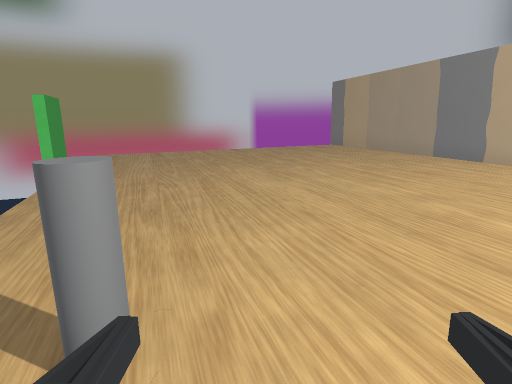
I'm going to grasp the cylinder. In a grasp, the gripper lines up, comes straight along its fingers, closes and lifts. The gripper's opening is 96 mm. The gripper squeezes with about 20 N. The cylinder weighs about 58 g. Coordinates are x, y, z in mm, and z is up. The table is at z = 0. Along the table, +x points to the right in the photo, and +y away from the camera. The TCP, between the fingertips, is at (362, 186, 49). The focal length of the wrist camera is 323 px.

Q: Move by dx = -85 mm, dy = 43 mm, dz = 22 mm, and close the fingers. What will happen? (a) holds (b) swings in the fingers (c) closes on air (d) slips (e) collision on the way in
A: a

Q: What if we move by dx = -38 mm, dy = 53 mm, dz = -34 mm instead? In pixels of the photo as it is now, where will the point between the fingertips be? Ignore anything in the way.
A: (204, 322)

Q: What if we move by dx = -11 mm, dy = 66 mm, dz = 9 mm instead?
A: (257, 231)

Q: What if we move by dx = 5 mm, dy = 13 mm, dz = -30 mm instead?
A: (300, 377)

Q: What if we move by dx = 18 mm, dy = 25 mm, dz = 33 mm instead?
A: (336, 204)

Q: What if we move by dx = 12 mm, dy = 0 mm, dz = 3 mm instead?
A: (332, 320)
